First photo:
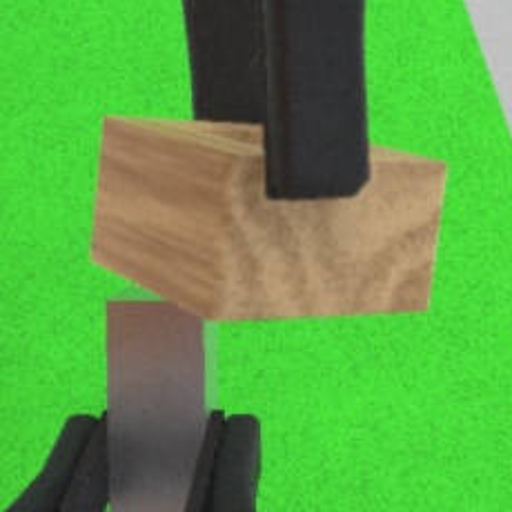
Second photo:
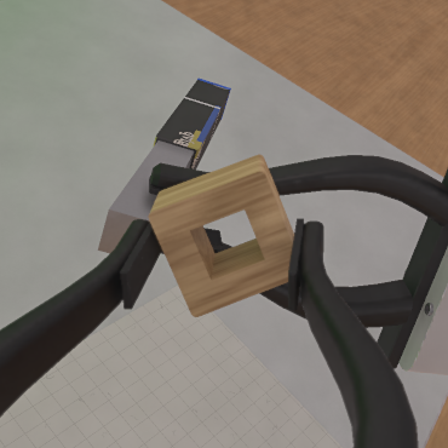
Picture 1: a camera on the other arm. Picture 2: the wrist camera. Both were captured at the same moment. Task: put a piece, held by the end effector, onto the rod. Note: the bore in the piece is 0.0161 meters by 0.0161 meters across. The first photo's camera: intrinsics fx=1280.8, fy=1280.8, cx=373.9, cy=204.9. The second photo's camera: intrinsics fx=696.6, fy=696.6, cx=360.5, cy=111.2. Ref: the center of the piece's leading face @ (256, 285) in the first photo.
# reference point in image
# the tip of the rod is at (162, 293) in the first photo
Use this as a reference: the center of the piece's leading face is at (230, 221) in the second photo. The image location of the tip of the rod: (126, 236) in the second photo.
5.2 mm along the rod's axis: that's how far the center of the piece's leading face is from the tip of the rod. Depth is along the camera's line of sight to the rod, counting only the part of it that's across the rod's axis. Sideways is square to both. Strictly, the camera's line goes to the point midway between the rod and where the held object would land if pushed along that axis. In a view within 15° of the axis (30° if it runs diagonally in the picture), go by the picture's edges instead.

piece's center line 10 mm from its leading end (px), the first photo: (264, 212)

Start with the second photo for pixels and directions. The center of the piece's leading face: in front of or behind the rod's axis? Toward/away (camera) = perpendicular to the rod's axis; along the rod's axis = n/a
in front
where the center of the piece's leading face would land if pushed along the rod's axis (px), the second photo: (232, 214)

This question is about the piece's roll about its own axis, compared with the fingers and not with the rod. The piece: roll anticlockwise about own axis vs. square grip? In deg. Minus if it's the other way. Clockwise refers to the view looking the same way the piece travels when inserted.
20.1
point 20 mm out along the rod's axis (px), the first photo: (160, 166)
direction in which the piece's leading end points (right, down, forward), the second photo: [-0.15, -0.18, 0.97]
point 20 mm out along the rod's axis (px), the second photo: (107, 268)

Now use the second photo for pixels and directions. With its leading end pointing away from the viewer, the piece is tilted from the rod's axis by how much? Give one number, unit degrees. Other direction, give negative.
7.9
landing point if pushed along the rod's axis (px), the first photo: (256, 323)
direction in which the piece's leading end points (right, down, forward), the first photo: [-0.12, 0.98, 0.14]

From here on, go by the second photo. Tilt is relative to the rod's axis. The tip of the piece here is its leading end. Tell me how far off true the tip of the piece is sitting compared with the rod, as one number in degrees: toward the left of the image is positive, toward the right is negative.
2.9°

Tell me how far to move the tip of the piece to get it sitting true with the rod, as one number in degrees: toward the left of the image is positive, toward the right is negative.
-2.9°
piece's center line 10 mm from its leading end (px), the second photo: (229, 233)

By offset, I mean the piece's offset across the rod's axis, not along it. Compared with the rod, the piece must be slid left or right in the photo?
Left

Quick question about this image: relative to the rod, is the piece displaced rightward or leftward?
It's displaced rightward.
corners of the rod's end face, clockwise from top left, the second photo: (108, 209), (155, 222), (143, 263), (97, 250)

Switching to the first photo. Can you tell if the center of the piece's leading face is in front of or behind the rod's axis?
in front

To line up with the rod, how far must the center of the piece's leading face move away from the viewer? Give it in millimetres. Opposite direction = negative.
31.7
